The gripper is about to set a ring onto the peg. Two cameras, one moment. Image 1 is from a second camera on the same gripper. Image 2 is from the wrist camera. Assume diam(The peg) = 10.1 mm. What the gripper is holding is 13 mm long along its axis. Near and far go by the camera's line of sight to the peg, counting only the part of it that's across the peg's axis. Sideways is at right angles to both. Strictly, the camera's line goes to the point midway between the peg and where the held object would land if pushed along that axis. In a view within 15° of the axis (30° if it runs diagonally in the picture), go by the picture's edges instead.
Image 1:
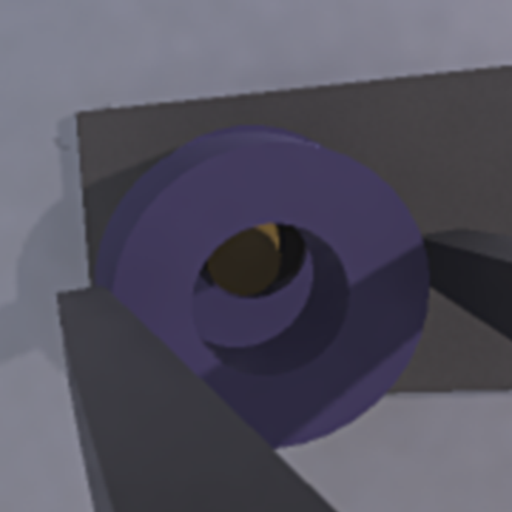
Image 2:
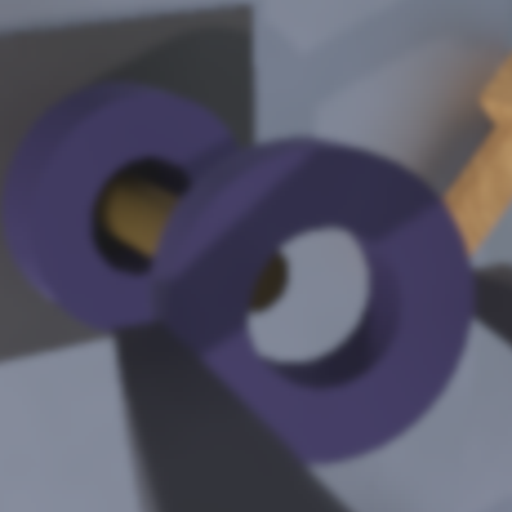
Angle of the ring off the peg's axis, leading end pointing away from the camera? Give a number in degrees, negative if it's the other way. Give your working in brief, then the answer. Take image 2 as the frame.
If it were straight, the ring would be seen about 40° from end-on
It's seen about 21° from end-on
Its rear end leans 40 - 21 = 19° towards the camera, so its leading end points away from the camera
Final answer: 19
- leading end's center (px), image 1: (240, 277)
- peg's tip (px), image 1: (243, 260)
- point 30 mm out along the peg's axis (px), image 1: (237, 284)
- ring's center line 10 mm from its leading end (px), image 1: (263, 295)
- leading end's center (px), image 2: (297, 288)
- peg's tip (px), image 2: (260, 279)
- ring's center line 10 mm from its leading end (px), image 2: (320, 305)
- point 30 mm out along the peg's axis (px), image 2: (393, 355)
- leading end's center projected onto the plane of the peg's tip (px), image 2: (262, 269)
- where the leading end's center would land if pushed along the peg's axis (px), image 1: (241, 271)
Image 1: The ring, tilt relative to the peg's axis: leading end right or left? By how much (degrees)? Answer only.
left, 18°
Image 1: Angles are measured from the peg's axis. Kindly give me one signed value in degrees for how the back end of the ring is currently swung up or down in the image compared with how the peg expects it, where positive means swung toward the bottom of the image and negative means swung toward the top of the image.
+7°
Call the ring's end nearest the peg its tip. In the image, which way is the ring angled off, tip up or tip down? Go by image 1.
Tip up
